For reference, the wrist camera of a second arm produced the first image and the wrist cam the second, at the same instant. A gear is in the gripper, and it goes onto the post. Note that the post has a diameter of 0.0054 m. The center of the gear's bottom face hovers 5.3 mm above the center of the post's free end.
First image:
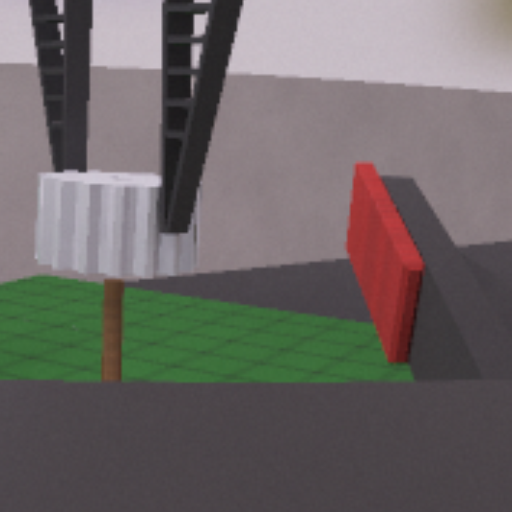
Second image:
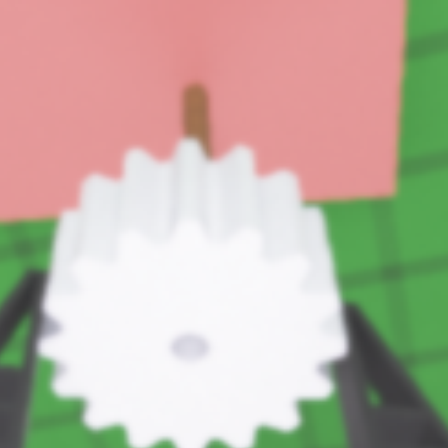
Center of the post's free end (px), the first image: (113, 280)
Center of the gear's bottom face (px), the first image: (116, 262)
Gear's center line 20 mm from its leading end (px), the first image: (120, 187)
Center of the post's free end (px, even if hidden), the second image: (202, 247)
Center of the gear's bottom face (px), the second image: (189, 258)
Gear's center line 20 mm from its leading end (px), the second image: (189, 338)
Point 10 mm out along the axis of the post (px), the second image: (203, 282)
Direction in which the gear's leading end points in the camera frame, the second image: [0.10, -0.60, 0.80]
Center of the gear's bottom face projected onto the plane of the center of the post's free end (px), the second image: (188, 240)
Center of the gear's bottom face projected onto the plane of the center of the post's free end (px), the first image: (115, 282)

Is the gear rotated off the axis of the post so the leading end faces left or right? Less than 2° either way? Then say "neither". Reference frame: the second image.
neither

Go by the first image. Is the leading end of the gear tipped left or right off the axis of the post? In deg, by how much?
Left, 1.3°
